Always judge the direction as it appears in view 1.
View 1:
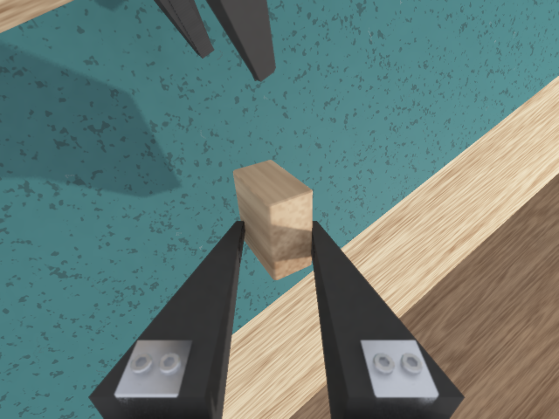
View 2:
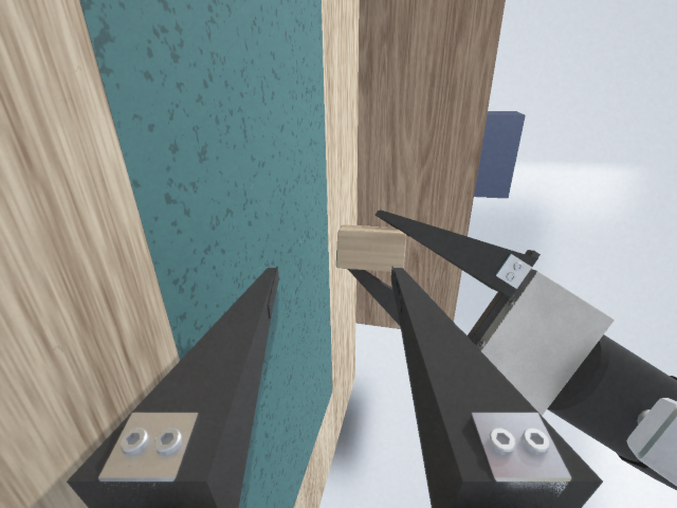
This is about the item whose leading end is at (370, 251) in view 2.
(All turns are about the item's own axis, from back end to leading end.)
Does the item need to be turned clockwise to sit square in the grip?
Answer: yes

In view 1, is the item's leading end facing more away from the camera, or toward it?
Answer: toward

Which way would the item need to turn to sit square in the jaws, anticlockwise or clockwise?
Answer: clockwise
